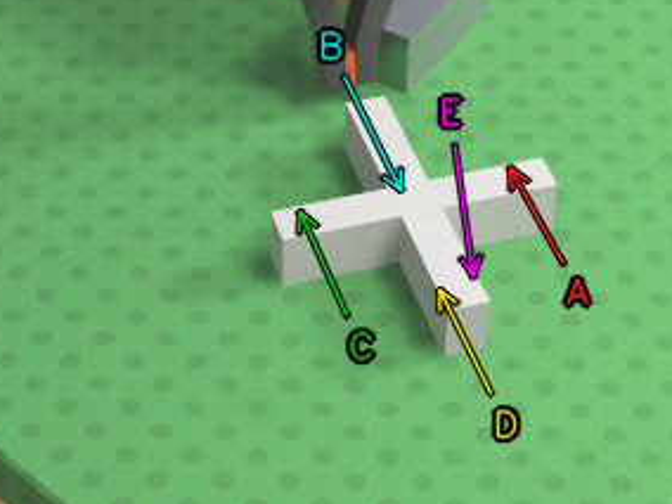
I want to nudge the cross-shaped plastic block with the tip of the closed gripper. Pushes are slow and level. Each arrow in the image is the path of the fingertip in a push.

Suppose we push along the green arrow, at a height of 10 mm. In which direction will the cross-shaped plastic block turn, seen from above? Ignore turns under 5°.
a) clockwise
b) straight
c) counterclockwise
a
